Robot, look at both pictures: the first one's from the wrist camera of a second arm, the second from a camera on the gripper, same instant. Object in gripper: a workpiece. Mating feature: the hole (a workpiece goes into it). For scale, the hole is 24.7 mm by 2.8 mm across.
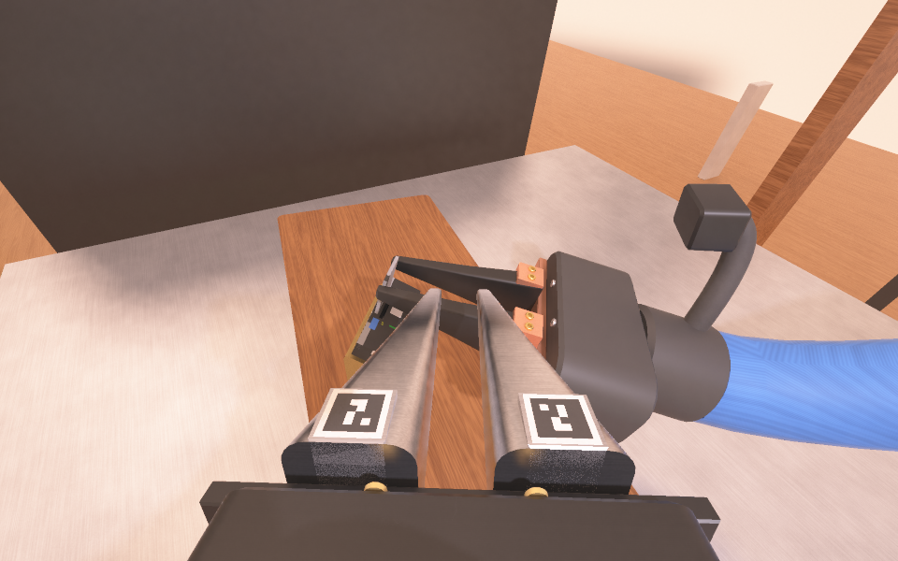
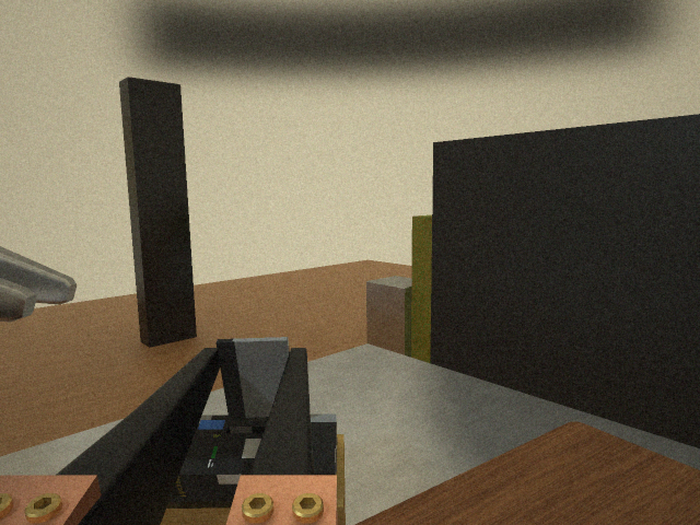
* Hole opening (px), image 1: (386, 305)
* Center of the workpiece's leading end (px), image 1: (382, 300)
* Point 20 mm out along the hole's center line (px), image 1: (396, 287)
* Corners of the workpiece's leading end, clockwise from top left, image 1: (386, 287), (389, 288), (377, 314), (374, 312)
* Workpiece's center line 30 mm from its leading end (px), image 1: (390, 270)
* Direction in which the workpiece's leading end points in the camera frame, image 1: [-0.30, 0.65, 0.70]
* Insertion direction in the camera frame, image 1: [-0.43, 0.61, 0.66]
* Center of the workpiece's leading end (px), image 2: (262, 415)
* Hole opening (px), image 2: (261, 429)
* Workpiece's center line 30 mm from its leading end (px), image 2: (252, 344)
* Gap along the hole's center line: 2.4 mm
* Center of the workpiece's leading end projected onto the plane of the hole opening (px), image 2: (263, 420)
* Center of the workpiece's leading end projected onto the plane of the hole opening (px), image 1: (381, 302)
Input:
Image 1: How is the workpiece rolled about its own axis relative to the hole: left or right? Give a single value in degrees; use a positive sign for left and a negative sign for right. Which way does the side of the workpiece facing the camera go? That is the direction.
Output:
0
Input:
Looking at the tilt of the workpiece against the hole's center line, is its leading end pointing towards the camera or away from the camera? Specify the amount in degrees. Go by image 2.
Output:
Towards, 8 degrees
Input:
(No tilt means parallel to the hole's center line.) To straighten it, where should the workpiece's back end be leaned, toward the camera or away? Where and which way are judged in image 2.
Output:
It should be leaned toward the camera.
